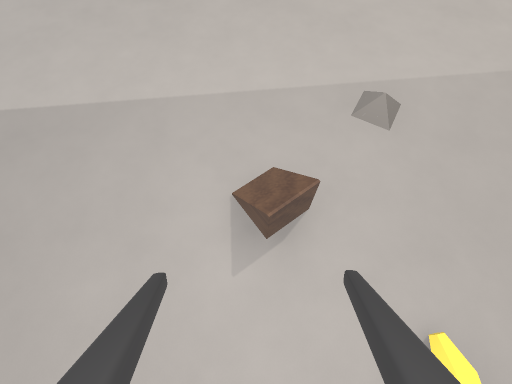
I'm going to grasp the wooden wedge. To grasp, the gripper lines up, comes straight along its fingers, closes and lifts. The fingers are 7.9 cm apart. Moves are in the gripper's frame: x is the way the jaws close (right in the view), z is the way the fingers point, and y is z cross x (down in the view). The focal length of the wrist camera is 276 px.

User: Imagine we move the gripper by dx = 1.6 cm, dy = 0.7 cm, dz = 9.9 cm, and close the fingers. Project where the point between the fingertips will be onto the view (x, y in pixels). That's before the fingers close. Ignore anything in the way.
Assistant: (275, 199)

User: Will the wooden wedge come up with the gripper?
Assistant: Yes

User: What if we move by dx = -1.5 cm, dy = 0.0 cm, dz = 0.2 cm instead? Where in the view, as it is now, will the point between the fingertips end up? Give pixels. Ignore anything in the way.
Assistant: (222, 275)

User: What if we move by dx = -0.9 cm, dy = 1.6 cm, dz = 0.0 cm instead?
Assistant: (235, 304)

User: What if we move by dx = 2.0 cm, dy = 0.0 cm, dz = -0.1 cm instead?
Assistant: (300, 279)

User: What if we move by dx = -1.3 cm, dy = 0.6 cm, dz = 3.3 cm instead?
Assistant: (232, 247)

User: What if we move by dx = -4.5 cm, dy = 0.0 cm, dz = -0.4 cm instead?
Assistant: (149, 285)

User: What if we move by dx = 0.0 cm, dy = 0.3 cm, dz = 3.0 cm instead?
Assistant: (255, 244)

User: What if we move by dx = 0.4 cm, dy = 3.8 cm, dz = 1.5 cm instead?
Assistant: (263, 315)

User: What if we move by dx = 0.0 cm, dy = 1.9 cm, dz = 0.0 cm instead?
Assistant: (255, 309)
